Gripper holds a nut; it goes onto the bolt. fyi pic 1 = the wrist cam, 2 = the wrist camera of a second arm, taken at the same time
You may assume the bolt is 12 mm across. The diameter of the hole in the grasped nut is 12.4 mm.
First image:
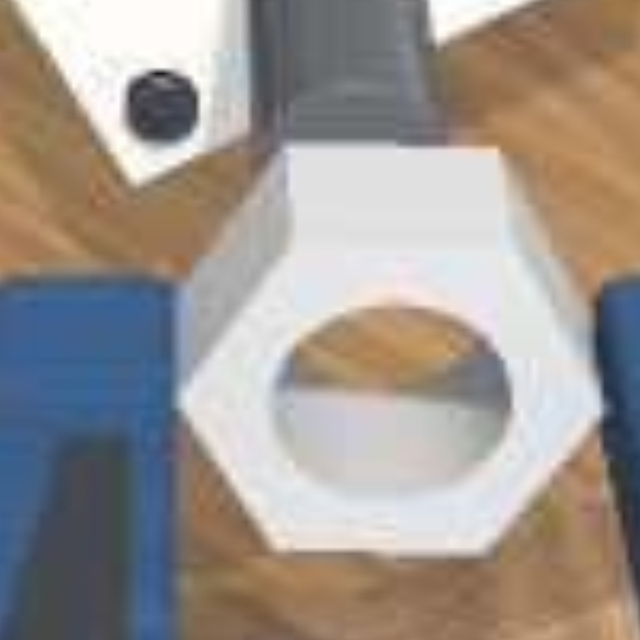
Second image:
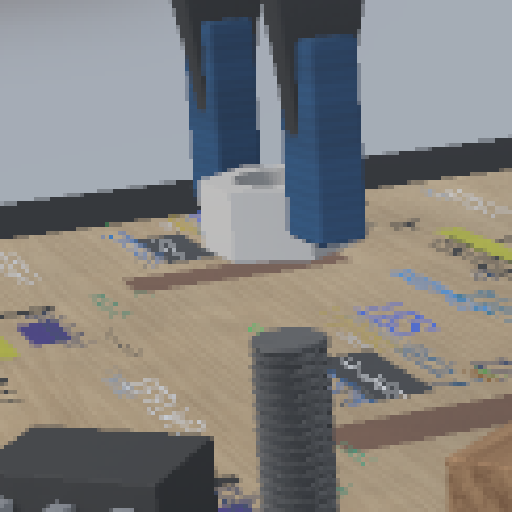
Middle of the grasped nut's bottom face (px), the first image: (379, 295)
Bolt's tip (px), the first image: (353, 171)
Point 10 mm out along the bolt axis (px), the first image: (362, 263)
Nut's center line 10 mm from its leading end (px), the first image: (391, 402)
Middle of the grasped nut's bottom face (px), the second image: (280, 247)
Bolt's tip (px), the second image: (288, 337)
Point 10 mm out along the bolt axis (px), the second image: (284, 270)
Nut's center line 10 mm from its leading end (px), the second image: (276, 178)
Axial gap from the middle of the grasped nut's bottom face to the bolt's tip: 13.3 mm
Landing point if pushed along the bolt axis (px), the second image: (286, 336)
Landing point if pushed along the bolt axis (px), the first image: (365, 170)

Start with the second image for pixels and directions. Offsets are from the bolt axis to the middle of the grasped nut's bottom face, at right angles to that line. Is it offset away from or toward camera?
Away

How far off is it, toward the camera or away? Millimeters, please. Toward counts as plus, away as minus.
-0.7 mm
